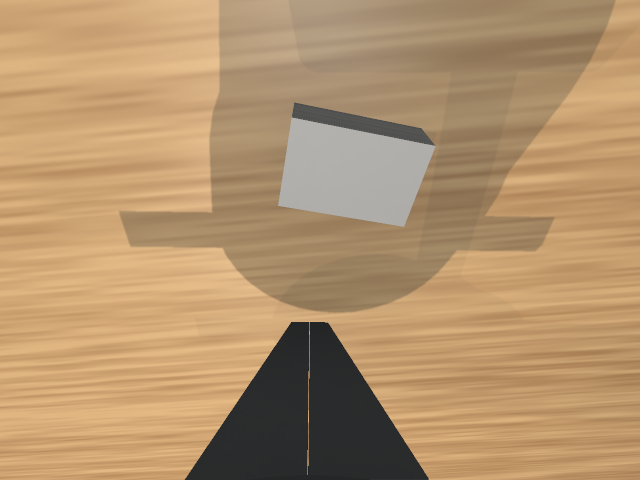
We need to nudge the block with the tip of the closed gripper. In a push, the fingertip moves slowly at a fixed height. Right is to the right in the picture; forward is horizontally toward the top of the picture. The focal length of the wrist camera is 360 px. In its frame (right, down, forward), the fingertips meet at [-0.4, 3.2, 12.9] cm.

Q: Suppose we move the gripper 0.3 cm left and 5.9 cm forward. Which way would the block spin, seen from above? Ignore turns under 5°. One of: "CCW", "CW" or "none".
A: CW
